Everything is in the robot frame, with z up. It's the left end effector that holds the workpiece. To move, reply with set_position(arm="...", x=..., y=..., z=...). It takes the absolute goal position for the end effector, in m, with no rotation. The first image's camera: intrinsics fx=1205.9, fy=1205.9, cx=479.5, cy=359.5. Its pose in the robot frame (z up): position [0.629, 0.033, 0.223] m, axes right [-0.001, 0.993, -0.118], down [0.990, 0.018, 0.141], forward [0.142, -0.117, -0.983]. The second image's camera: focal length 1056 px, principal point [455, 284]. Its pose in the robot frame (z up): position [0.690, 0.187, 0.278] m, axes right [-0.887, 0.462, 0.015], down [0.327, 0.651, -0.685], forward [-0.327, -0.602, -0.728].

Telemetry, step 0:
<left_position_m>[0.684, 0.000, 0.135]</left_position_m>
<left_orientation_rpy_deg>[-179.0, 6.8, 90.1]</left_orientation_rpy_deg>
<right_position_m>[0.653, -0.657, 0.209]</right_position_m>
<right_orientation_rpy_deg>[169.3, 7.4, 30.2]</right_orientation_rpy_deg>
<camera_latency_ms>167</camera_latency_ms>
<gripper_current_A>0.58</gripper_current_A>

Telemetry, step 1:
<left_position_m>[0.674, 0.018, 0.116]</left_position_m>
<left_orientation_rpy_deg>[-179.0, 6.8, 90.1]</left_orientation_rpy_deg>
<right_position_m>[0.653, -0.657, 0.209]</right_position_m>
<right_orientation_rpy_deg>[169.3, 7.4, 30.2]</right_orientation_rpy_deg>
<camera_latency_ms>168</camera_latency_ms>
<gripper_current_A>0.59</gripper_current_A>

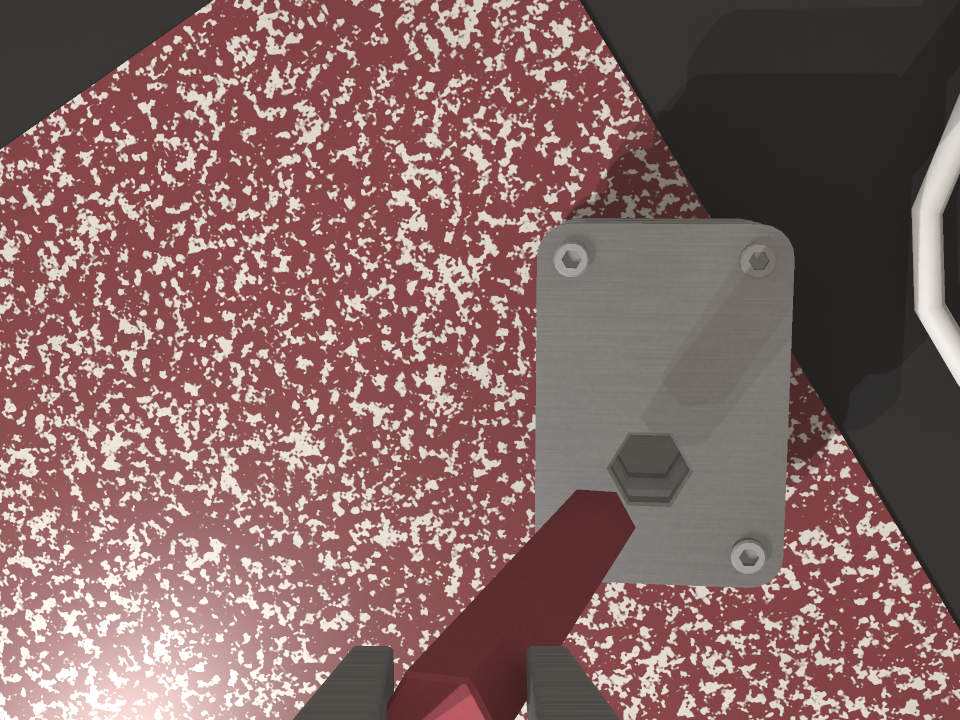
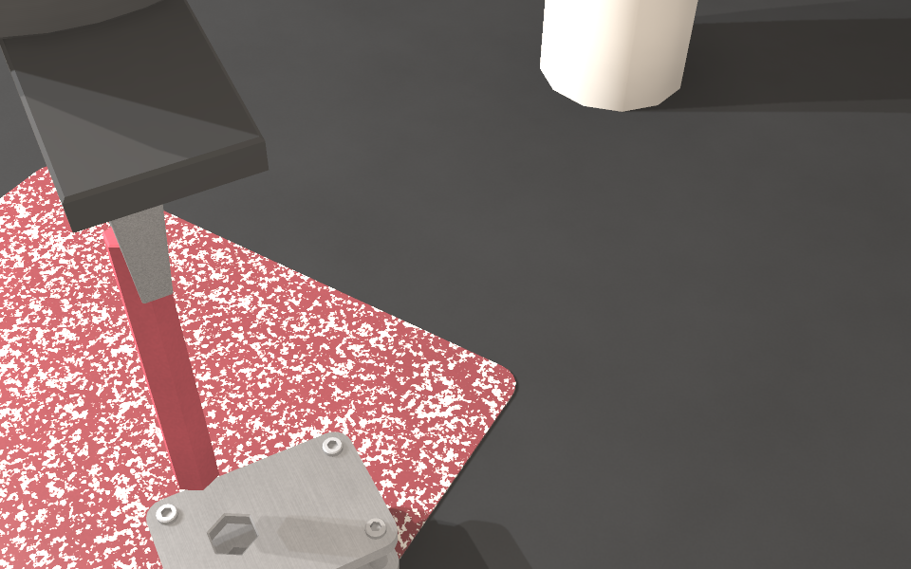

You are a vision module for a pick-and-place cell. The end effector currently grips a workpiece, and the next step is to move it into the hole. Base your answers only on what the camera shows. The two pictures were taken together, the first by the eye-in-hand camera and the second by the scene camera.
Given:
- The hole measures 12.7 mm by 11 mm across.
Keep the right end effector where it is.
set_position(arm="right", x=0.653, y=-0.657, z=0.209)
